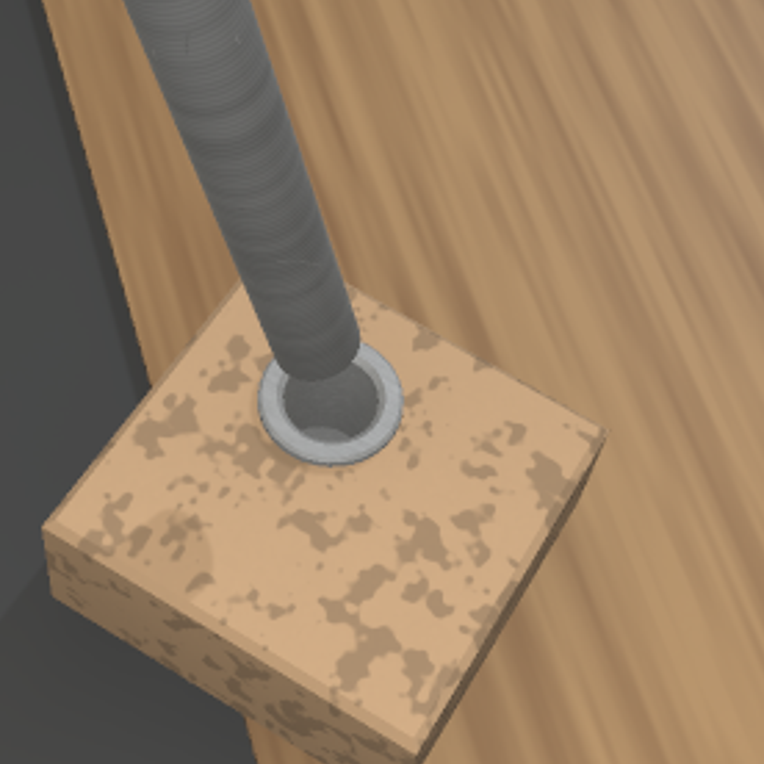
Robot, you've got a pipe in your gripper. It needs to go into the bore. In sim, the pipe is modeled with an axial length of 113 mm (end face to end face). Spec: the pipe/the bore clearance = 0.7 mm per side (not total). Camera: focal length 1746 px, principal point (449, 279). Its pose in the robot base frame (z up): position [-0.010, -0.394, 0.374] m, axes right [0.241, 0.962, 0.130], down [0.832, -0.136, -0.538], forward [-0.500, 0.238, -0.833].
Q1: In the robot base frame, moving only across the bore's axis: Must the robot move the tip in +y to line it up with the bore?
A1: yes
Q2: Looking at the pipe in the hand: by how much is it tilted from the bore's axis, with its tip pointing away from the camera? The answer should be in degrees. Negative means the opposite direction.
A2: 2
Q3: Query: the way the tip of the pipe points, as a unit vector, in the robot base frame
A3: [0.05, 0.25, -0.97]
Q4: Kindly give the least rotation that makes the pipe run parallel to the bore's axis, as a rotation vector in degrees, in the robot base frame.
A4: [-14, 3, 0]
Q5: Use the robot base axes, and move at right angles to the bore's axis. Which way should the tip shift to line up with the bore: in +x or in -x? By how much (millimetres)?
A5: -x, 1.0 mm
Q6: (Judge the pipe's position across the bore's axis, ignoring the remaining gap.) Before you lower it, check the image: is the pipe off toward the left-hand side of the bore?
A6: Yes
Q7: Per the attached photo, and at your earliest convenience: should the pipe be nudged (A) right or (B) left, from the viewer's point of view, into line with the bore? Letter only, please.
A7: A
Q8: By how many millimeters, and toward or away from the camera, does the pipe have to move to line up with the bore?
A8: 1.8 mm away from the camera.
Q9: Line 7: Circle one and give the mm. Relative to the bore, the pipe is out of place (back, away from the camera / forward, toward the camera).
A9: Forward, toward the camera, 1.8 mm
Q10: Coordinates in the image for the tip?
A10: (316, 342)
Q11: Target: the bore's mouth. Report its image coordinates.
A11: (331, 395)
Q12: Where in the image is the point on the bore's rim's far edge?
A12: (337, 354)
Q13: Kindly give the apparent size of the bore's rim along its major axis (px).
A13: 96 px
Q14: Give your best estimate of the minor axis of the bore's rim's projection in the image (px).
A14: 84 px
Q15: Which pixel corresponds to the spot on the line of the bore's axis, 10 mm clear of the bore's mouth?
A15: (338, 347)
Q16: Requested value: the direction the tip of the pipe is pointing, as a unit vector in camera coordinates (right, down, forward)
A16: [0.12, 0.53, 0.84]
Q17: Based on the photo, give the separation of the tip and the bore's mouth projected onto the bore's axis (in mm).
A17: 13.4 mm
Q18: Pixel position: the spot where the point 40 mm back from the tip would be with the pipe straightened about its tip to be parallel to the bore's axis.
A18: (350, 84)
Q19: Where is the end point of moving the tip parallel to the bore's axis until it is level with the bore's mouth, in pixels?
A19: (307, 407)
